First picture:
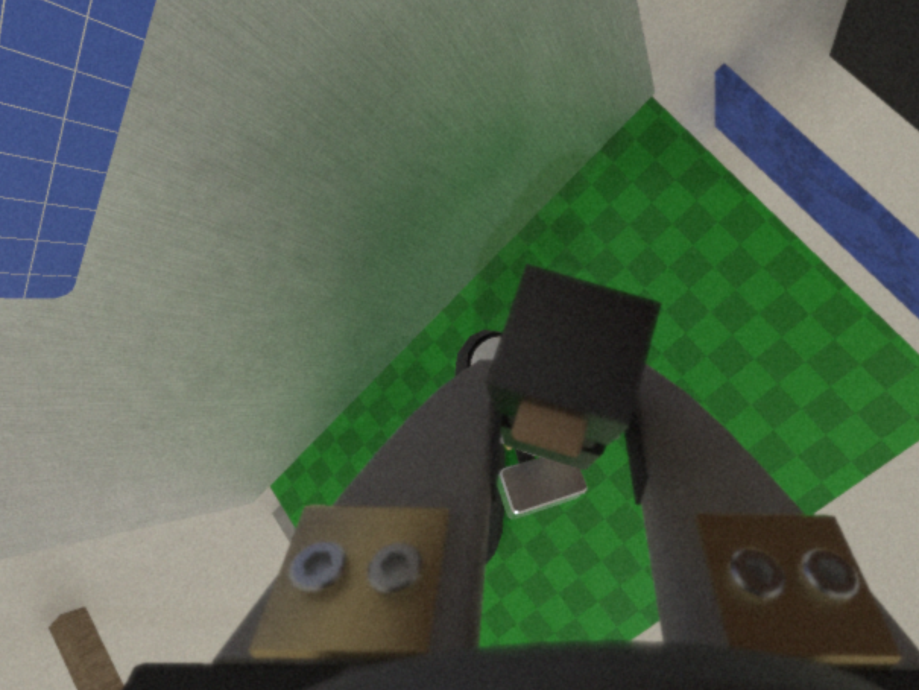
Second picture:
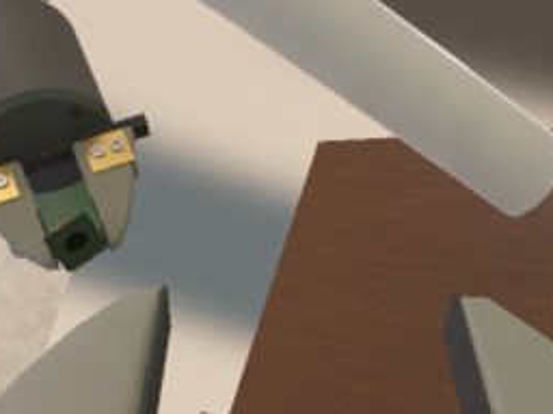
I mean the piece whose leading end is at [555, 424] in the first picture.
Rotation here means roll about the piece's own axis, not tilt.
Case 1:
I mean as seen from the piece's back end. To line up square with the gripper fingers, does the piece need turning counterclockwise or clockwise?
counterclockwise
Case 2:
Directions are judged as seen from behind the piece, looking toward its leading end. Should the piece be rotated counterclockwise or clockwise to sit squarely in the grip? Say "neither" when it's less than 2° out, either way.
counterclockwise
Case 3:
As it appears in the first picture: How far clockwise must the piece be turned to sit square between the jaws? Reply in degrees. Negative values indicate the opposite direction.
-16
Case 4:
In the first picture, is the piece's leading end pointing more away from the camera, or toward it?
away
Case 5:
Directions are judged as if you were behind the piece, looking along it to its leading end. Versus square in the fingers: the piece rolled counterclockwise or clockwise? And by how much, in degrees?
16° clockwise
